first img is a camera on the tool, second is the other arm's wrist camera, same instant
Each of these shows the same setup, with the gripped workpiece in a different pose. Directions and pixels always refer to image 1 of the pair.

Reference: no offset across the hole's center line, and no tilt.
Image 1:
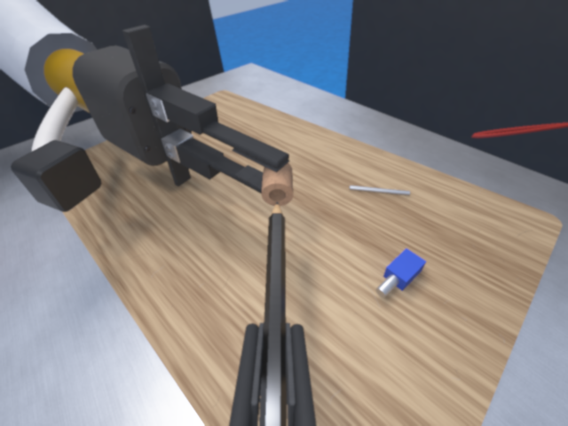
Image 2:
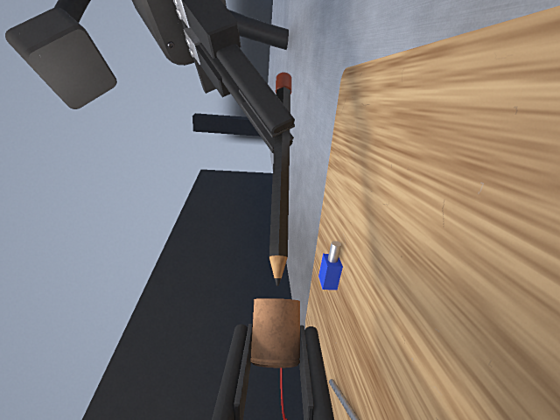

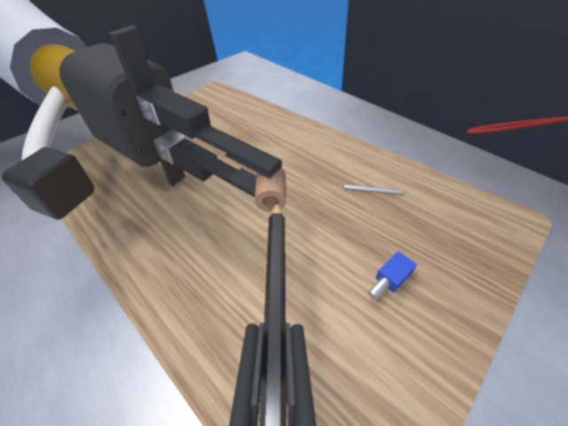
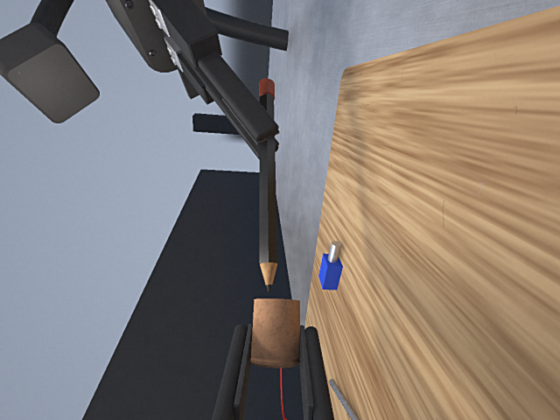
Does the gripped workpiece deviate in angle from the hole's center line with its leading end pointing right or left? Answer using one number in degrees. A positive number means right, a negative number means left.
1
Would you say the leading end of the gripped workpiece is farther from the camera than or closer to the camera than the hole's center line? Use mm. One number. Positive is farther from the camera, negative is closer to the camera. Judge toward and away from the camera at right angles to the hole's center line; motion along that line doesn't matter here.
-3.8
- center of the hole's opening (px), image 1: [270, 201]
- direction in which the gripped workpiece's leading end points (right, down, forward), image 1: [0.00, -0.74, 0.67]

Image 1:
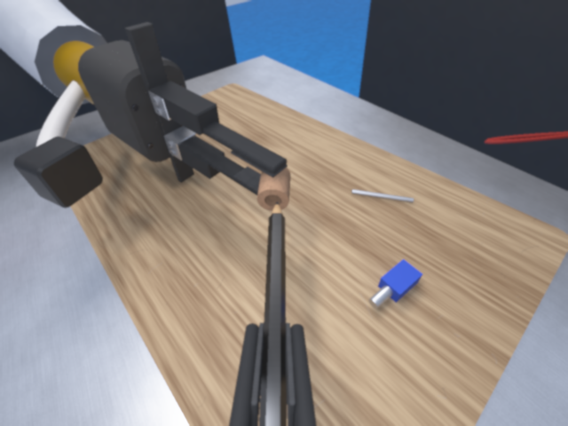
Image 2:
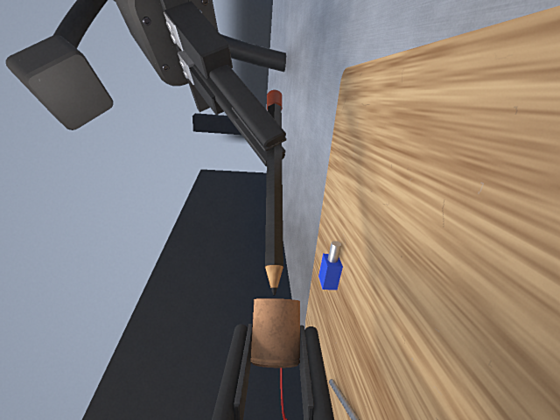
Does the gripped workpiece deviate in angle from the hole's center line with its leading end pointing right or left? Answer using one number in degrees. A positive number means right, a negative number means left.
-3
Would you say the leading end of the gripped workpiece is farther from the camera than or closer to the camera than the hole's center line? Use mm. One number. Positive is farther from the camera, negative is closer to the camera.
-1.6
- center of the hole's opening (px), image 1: [273, 200]
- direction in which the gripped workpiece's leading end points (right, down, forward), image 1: [0.00, -0.74, 0.67]

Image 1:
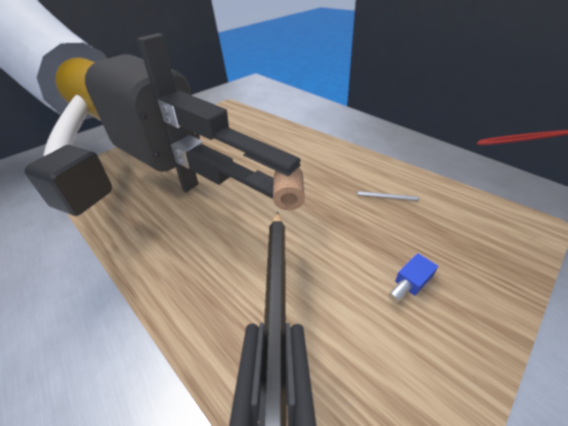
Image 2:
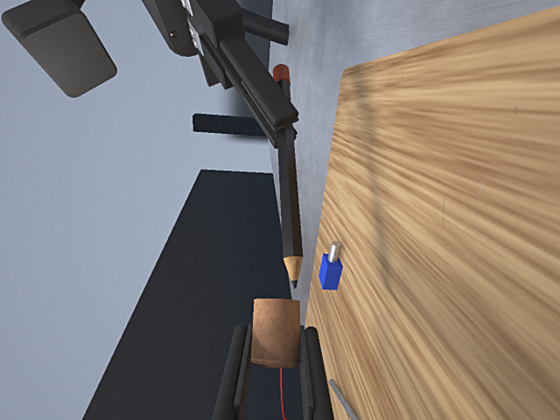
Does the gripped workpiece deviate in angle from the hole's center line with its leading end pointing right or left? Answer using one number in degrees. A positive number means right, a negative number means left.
0
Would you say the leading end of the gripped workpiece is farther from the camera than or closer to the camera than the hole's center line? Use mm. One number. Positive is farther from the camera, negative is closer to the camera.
7.1
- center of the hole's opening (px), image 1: [289, 199]
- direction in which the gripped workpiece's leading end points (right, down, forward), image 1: [0.00, -0.66, 0.75]

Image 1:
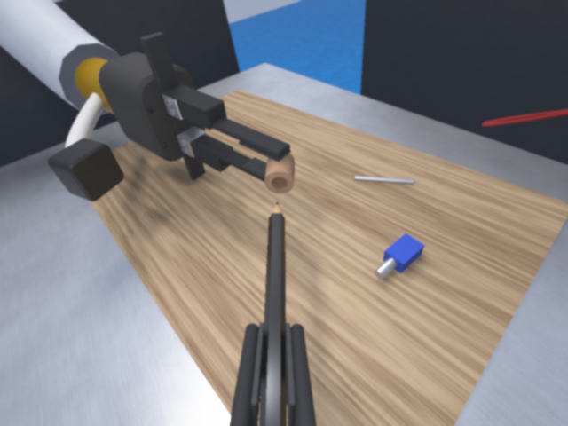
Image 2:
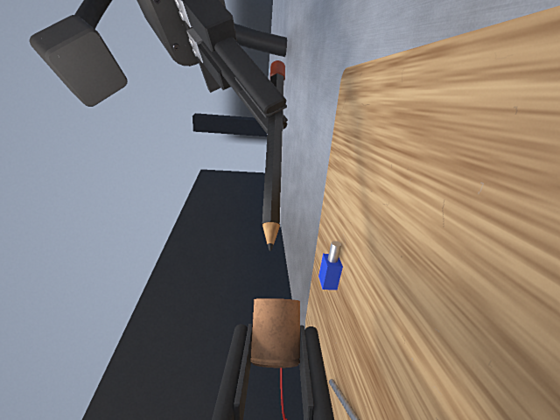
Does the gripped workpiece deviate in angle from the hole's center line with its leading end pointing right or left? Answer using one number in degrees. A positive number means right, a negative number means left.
-2
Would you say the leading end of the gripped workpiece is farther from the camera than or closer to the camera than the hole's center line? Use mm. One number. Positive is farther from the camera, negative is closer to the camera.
-3.9
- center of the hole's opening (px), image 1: [279, 183]
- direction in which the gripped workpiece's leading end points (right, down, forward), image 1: [0.00, -0.74, 0.67]

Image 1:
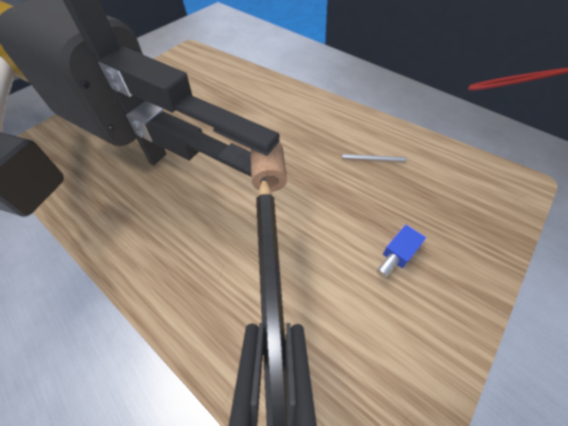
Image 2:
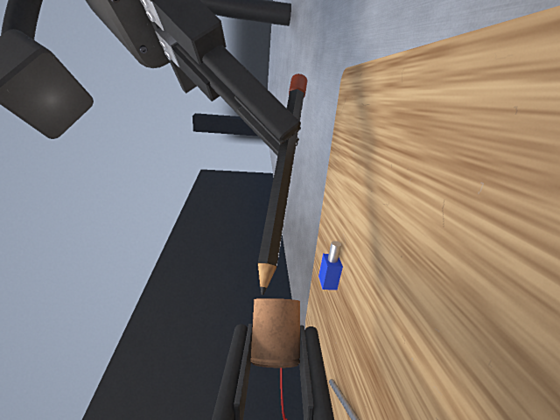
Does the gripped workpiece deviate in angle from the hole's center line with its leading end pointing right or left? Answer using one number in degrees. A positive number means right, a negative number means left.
1
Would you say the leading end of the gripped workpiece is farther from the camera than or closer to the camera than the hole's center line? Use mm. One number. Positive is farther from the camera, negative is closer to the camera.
-6.5
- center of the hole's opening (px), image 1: [269, 181]
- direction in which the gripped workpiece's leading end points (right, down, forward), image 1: [-0.08, -0.90, 0.42]
